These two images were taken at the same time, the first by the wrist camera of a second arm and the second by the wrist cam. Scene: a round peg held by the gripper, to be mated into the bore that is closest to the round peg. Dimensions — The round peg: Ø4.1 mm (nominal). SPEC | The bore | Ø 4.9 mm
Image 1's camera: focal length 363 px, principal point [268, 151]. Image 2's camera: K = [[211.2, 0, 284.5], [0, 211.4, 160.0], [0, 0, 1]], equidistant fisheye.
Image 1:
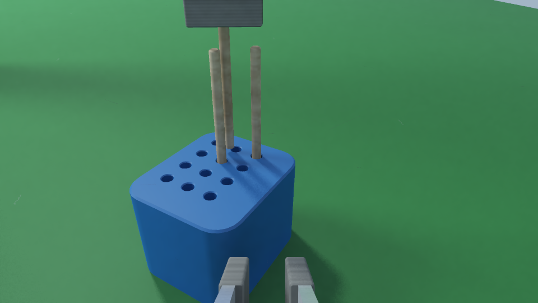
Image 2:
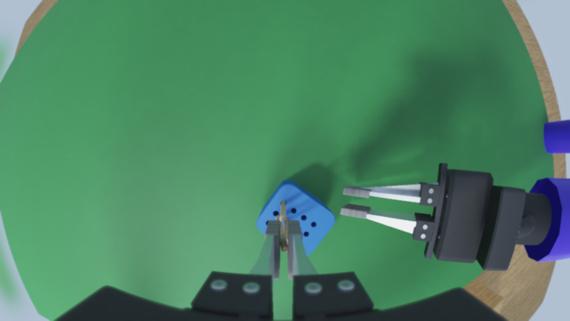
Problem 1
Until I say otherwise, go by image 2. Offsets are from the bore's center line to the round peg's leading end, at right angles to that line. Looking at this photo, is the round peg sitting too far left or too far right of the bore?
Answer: It's sitting too far right.
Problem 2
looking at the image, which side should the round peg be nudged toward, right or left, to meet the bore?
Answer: left
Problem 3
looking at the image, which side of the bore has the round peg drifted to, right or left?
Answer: right
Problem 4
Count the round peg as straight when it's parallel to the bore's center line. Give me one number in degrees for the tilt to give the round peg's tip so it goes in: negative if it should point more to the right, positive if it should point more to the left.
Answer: -5°
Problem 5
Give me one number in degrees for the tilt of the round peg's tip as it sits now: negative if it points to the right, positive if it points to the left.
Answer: +5°
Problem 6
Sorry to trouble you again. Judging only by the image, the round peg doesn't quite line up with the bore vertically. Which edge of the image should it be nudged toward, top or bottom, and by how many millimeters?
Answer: Top, 3.0 mm
